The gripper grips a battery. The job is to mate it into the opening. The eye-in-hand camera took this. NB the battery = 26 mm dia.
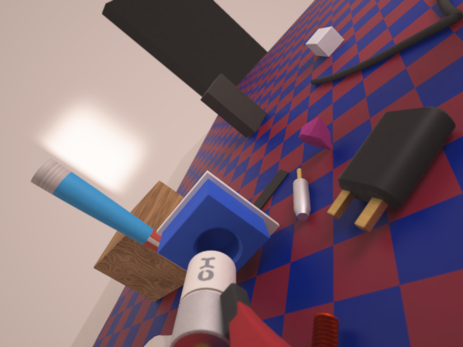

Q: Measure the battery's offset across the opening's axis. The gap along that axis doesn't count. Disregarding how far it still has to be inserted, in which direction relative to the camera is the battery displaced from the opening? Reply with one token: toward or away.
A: toward

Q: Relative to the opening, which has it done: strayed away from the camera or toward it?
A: toward

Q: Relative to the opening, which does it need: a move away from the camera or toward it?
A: away

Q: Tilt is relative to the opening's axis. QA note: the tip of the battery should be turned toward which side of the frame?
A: Left

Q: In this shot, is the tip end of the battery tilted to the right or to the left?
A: It's tilted to the right.

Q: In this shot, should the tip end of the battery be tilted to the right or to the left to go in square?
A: It should be tilted to the left.

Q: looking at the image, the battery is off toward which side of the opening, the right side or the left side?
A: the left side
